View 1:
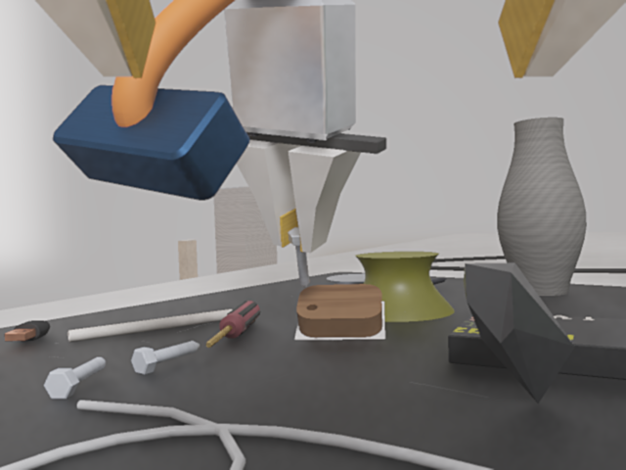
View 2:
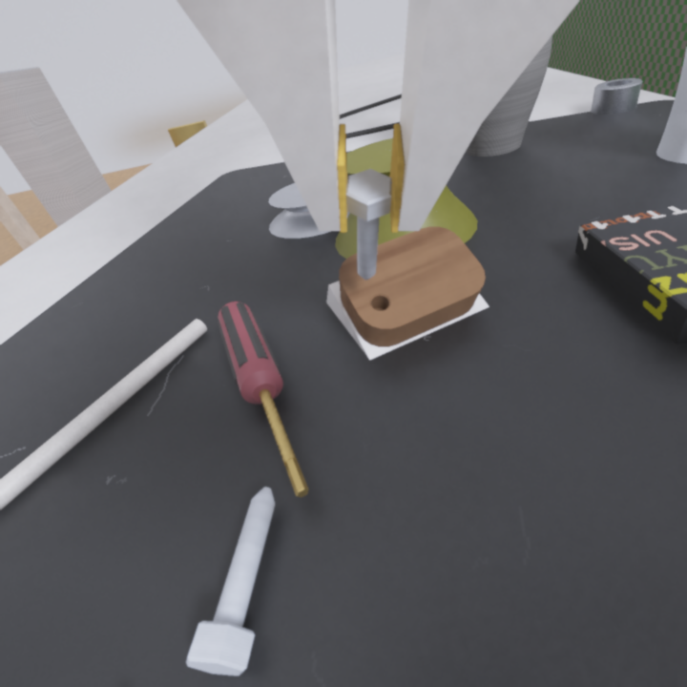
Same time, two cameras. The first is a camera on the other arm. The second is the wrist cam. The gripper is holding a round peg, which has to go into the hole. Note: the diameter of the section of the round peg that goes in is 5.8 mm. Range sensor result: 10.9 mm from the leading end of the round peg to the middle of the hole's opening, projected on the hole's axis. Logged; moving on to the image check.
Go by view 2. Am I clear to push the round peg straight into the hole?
No. Shift the round peg 5 mm right and 2 mm toward the camera. Then slide it straight in.
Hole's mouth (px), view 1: [311, 306]
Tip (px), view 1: [305, 286]
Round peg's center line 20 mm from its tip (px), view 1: [301, 256]
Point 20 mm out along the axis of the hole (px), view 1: [308, 277]
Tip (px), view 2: [366, 277]
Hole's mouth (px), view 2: [380, 302]
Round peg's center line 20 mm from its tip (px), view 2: [367, 232]
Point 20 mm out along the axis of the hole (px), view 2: [383, 264]
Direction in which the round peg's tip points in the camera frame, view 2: [0.00, 0.46, 0.89]
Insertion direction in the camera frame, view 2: [0.00, 0.46, 0.89]
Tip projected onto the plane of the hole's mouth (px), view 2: [365, 296]
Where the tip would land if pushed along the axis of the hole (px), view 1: [306, 302]

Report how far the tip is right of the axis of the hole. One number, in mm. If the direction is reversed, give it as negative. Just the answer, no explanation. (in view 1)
-3

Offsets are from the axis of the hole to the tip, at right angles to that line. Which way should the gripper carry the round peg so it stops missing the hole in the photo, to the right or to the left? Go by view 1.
It should carry it to the right.
